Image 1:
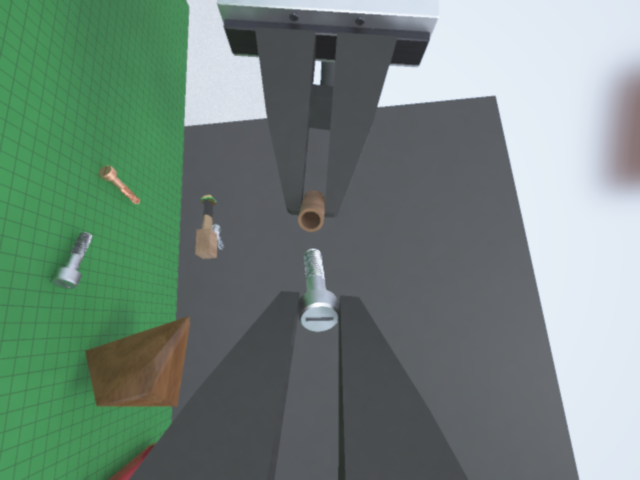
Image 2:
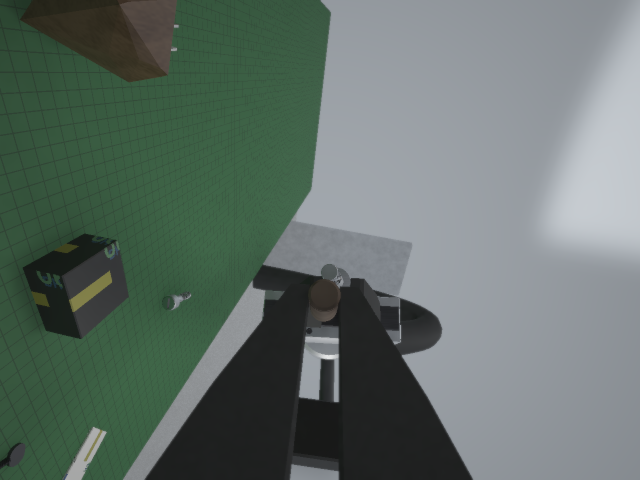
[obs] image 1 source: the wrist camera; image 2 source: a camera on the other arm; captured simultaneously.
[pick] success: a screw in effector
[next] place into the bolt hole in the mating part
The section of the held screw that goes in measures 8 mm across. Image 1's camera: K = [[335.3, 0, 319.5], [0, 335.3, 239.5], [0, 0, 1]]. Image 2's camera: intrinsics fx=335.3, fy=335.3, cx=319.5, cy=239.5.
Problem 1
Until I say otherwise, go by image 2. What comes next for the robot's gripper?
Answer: Swing the screw's rear end 8° to the left and 7° toward the bottom of the picture, pivoting on its leading end. Shift the screw 2.7 mm to the left and 16.3 mm toward the bottom of the picture. Then slide it straight in.
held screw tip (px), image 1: (312, 255)
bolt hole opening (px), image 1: (310, 220)
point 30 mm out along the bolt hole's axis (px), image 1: (305, 253)
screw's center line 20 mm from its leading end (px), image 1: (315, 284)
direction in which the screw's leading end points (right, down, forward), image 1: [-0.09, -0.57, 0.82]
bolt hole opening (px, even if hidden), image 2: (323, 307)
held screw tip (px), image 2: (329, 272)
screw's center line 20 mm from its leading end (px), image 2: (334, 278)
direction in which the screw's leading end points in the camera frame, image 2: [-0.14, -0.25, -0.96]
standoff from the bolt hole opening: 2.6 mm
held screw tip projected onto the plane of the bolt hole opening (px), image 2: (329, 270)
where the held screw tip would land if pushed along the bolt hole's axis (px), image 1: (312, 252)
